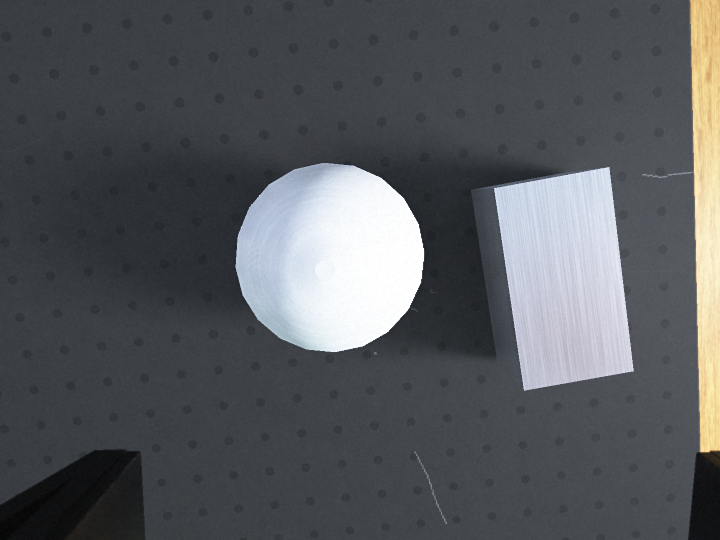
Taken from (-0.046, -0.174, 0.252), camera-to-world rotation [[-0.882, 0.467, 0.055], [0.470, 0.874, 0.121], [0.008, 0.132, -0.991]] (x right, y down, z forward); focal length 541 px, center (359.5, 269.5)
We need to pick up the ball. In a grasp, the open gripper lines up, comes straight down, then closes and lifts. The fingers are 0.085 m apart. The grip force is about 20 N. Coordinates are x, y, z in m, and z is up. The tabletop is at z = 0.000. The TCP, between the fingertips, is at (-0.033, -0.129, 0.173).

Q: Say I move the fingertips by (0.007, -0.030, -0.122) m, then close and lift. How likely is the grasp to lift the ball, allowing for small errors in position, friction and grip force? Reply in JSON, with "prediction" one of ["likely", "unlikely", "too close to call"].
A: {"prediction": "too close to call"}

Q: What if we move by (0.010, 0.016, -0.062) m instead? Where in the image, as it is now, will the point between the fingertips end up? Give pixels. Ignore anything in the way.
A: (385, 437)

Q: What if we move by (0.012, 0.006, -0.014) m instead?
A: (369, 509)

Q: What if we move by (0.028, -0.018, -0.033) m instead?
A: (245, 401)

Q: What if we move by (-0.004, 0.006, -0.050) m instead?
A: (420, 399)
